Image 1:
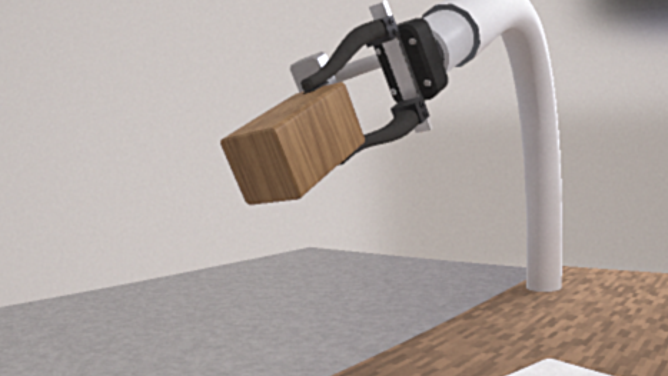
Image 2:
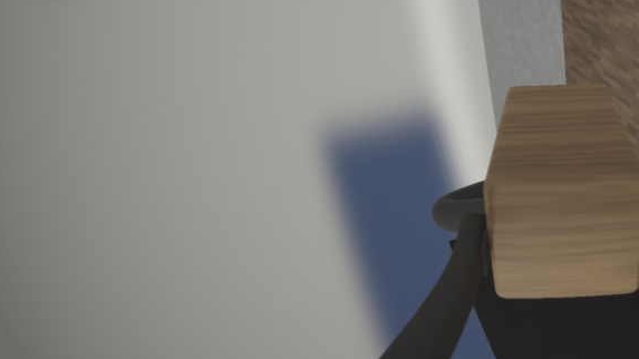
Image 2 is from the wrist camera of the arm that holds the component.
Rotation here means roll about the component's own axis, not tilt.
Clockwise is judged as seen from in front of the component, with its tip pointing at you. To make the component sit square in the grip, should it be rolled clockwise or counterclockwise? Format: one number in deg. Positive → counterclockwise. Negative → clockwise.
2.0
